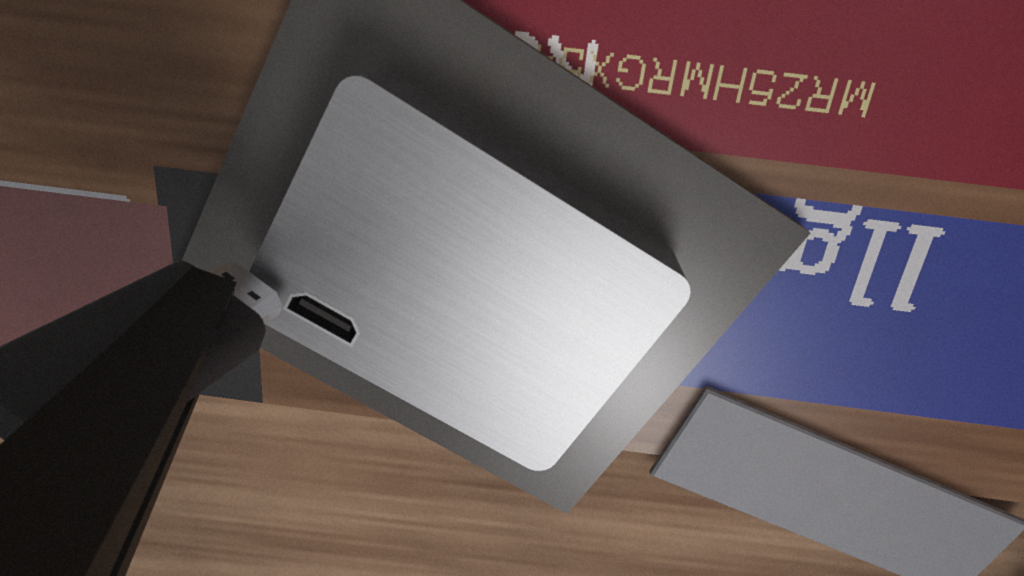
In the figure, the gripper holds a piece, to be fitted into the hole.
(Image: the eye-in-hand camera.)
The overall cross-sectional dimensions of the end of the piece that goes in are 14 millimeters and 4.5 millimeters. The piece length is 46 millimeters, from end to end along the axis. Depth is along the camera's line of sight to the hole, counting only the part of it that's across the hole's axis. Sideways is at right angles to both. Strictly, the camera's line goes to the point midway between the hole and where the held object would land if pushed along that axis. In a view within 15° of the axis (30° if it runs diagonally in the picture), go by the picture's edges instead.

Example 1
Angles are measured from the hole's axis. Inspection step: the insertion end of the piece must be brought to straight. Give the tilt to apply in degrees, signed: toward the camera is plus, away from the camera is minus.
-15°

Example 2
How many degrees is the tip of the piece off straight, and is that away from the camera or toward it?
15°, toward the camera

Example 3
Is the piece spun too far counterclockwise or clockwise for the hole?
Counterclockwise

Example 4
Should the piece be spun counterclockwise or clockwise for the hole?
Clockwise

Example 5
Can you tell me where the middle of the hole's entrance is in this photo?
(323, 316)

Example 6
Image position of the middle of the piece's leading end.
(254, 284)

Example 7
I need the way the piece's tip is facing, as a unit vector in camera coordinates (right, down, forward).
[0.37, -0.42, 0.83]

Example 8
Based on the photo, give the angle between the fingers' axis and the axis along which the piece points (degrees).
24

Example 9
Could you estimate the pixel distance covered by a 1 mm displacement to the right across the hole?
5.1

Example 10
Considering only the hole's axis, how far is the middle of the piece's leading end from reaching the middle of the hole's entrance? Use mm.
2.1 mm

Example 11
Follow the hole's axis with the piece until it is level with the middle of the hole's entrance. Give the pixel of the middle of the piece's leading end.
(259, 280)
